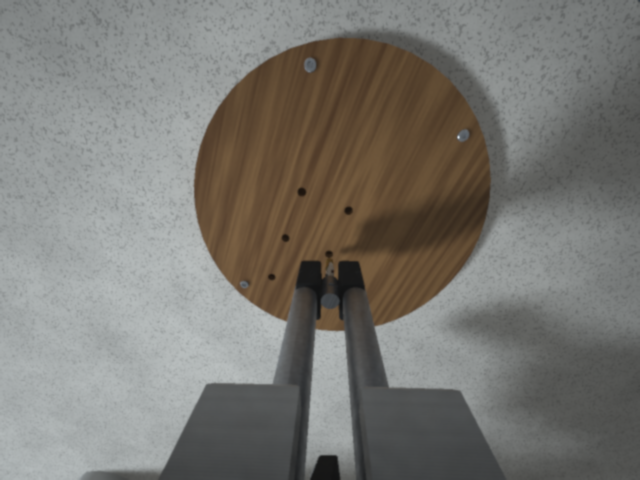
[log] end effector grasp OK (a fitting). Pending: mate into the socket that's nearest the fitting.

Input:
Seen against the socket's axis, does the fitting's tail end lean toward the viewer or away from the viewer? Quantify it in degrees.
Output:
1.2° toward
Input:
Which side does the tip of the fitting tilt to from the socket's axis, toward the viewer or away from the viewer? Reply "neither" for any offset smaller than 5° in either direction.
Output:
neither
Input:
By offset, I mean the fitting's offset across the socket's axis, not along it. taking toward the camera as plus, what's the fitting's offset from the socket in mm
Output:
-1 mm
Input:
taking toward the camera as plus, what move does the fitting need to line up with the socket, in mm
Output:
+1 mm
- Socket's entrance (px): (329, 254)
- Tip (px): (329, 261)
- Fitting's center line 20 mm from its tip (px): (329, 281)
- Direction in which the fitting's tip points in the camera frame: [0.04, -0.38, 0.92]
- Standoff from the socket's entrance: 7 mm
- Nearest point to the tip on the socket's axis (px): (329, 259)
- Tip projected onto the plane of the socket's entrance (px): (329, 255)
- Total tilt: 1.3°
